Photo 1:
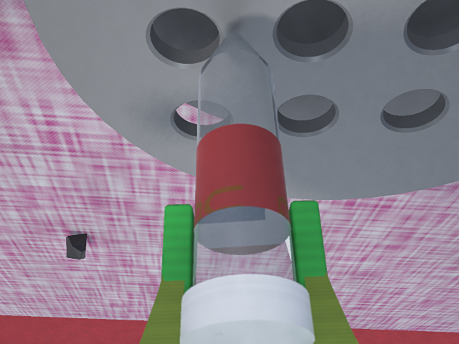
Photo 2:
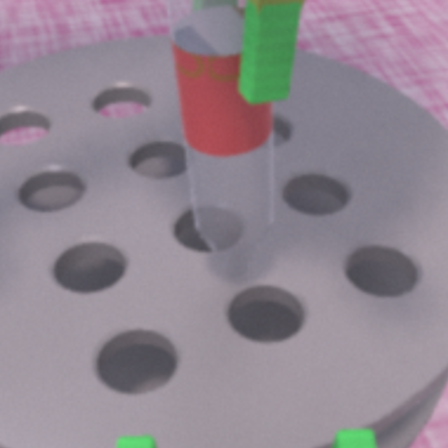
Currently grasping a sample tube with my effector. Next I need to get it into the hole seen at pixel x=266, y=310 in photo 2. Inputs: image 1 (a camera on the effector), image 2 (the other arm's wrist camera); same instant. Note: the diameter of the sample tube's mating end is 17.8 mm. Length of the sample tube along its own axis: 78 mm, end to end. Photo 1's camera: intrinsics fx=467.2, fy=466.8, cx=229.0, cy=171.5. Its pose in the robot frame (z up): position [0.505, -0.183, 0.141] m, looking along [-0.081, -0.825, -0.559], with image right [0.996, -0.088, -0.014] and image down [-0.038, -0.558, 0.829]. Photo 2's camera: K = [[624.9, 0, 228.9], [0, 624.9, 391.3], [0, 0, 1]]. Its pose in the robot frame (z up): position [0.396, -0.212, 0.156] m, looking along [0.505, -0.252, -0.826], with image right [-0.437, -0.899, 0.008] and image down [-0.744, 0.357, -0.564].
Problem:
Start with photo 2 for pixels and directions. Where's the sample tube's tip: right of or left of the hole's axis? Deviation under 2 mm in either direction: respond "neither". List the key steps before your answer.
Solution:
Tip at (237, 269), hole at (266, 310)
Gap along the axis ≈ 2.4 mm
Pushed straight in, it lands at (237, 276)
Its miss has a component of 30.9 px left
Scale that way ≈ 4.0 px/mm
Offset = 30.9 / 4.0 = 7.7 mm
Answer: Left

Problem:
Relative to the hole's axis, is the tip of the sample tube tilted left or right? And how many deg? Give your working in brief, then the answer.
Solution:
Tip at (237, 269)
50 mm back along its center line: (223, 73)
If it were straight, that would be at (242, 74)
The difference has a component of 18.3 px left
At about 5.36 px/mm, that's 18.3 / 5.36 = 3.4 mm
Its tail end leans asin(3.4 / 50) = 4° that way, so its tip points right
Answer: 4 degrees right

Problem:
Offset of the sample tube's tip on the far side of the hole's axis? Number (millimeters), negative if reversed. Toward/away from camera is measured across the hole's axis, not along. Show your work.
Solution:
Photo 2: tip at (237, 269), hole at (266, 310)
Photo 1: tip at (234, 39), hole at (184, 40)
Let g be the gap along the axis, d the offset away from photo 2's camera, and s the offset to the right in photo 2
s ≈ -7.7 mm
In photo 2 it looks 9.5 mm out along the axis: 0.67 g + 0.74 d + 0.03 s = 9.5
In photo 1 it looks 12.6 mm across the axis (right is positive): 0.97 d - 0.26 s = 12.6
Solving: g = 2.5 mm, d = 10.9 mm
Answer: +10.9

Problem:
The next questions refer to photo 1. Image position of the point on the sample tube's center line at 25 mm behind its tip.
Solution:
(236, 107)

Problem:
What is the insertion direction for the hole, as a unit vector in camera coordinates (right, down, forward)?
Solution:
[0.01, -0.83, 0.56]

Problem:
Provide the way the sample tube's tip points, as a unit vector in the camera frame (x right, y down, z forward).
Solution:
[-0.02, -0.79, 0.61]

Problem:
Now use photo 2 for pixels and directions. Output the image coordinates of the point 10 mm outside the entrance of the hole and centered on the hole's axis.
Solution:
(268, 281)

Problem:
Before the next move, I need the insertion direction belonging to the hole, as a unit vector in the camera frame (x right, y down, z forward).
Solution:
[-0.01, 0.56, 0.83]

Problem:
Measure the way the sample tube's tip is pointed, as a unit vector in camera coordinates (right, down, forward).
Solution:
[0.06, 0.57, 0.82]

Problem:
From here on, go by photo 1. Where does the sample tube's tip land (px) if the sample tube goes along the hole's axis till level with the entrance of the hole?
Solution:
(234, 33)

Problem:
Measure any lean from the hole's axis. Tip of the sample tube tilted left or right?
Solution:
Left
